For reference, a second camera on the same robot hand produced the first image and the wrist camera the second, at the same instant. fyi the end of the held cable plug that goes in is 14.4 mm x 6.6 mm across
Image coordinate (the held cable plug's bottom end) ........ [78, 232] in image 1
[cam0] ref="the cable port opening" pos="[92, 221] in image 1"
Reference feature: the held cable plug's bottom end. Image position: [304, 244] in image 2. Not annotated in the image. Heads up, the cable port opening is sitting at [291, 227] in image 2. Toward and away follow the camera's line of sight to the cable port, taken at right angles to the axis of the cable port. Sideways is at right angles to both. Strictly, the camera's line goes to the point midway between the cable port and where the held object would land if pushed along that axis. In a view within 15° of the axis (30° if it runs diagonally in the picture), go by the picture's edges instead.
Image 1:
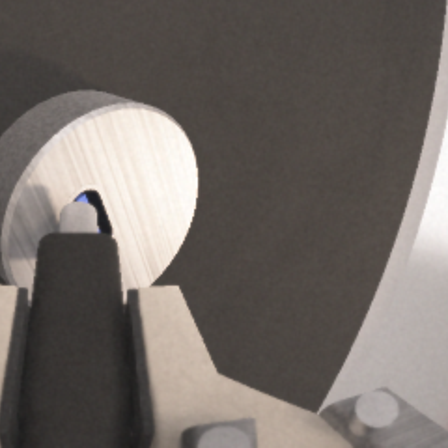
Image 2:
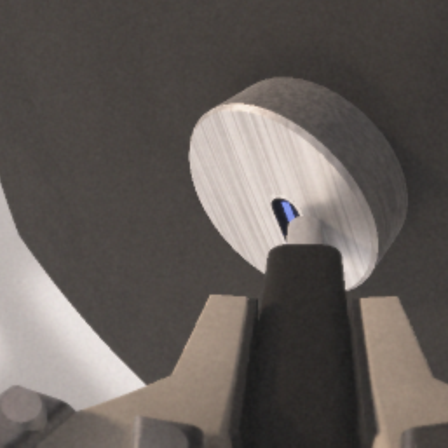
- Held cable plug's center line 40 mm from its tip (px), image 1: [75, 424]
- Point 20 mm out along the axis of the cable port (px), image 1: [163, 266]
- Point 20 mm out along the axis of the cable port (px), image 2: [226, 290]
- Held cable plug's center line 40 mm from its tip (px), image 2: [302, 424]
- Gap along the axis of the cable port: 2.4 mm
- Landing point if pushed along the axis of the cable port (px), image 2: [311, 237]
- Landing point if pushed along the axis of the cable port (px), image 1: [71, 227]
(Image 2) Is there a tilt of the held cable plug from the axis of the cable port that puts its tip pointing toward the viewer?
No
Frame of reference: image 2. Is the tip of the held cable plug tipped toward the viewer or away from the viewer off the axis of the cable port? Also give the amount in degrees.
Away, 26°
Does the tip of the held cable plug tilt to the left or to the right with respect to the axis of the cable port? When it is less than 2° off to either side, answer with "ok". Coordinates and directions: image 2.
Left
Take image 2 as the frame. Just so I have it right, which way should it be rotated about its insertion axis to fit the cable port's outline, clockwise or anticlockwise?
Anticlockwise
